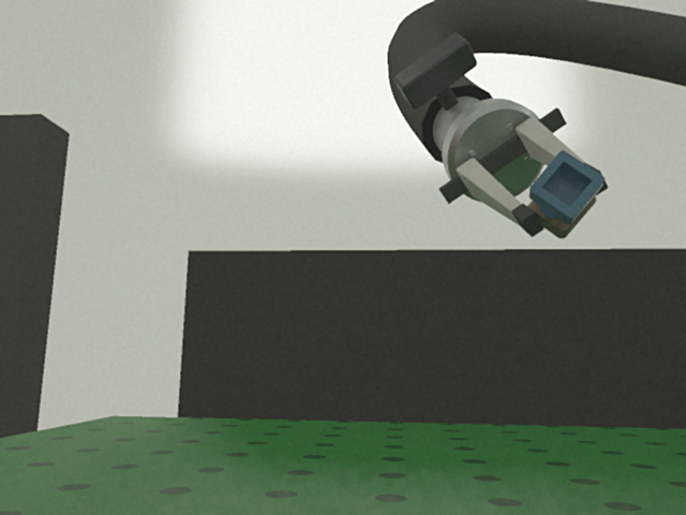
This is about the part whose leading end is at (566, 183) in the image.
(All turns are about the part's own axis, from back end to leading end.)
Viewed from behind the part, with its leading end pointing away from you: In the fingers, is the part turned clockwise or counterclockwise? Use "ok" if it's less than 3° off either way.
clockwise
